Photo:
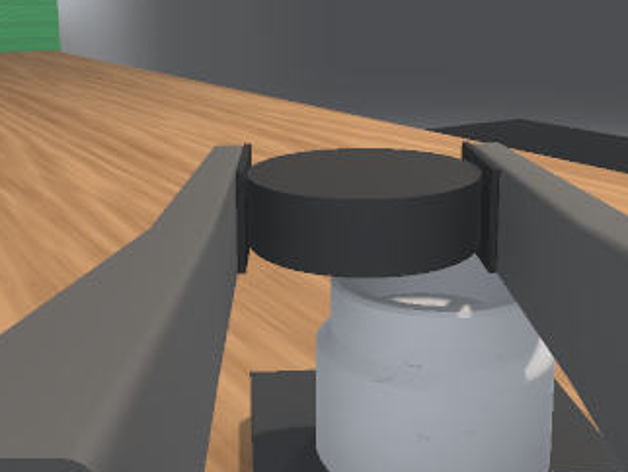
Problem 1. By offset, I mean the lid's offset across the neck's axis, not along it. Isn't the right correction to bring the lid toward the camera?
No

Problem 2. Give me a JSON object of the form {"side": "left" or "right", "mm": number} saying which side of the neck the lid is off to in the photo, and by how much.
{"side": "left", "mm": 12.3}
